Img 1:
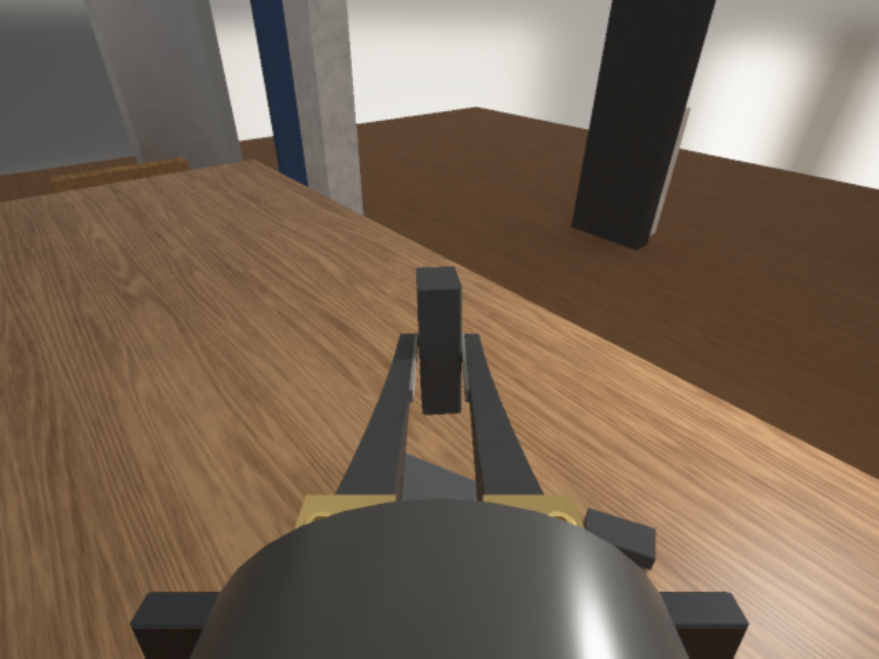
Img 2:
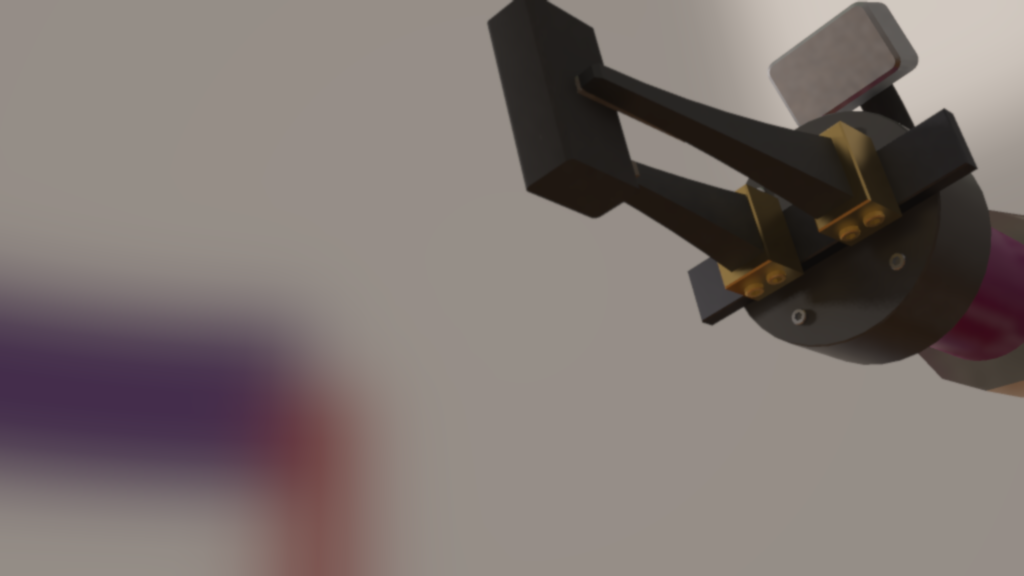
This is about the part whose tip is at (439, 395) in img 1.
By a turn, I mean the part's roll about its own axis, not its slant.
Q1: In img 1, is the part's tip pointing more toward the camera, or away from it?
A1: Away
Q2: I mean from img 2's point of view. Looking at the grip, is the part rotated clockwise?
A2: Yes
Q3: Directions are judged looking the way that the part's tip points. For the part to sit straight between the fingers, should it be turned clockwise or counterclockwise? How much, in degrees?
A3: 4 degrees clockwise
